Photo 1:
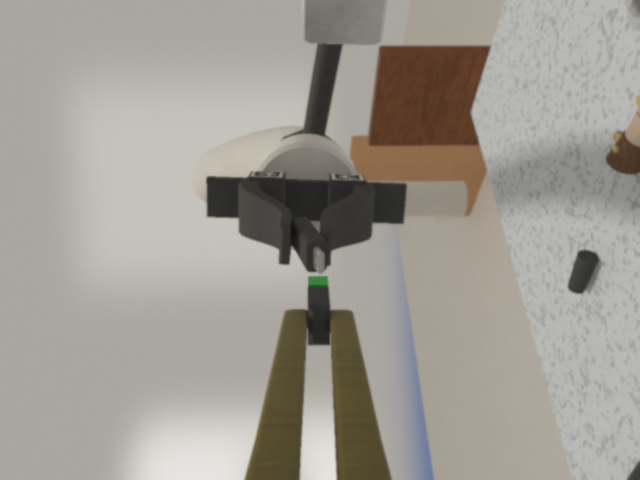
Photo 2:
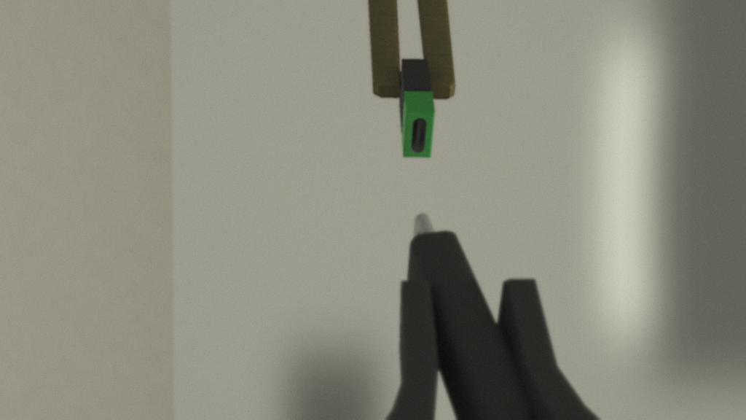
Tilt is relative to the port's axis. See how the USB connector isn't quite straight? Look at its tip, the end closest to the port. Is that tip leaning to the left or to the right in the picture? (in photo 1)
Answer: Right
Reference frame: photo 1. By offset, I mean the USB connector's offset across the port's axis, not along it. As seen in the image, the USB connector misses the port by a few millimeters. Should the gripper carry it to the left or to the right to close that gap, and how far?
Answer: To the left, 2 mm
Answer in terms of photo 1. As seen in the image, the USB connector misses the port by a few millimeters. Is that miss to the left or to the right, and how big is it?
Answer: To the right, 2 mm
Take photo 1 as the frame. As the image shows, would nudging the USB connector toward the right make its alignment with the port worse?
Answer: Yes
